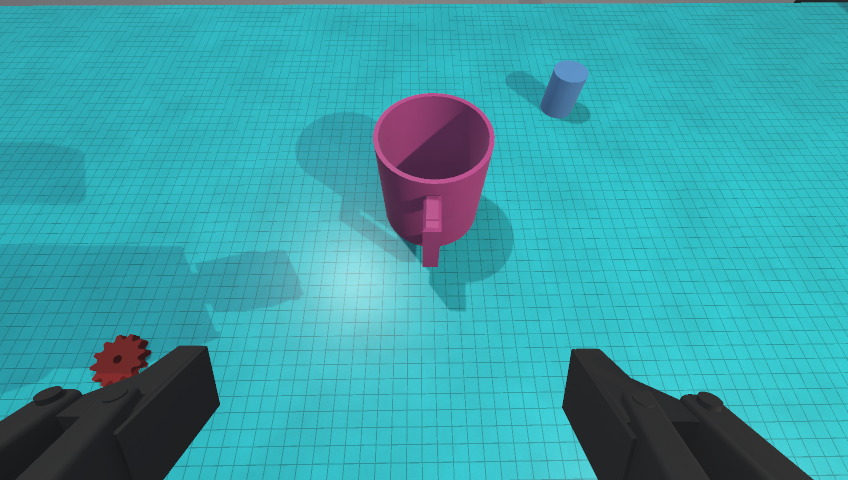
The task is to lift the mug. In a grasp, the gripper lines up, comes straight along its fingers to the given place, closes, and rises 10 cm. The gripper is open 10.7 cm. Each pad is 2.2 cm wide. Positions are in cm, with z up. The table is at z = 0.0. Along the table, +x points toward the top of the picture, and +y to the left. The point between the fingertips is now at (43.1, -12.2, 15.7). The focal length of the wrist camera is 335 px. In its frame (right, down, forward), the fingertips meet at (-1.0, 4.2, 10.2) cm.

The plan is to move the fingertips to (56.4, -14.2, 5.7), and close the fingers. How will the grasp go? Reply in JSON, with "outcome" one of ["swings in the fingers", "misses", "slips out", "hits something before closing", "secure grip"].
{"outcome": "secure grip"}

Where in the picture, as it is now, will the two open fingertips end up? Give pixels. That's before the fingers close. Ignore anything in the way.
(364, 198) and (506, 200)

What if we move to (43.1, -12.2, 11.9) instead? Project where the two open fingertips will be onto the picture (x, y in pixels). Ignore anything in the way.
(266, 385) and (530, 387)

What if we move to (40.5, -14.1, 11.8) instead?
(301, 462) and (589, 465)
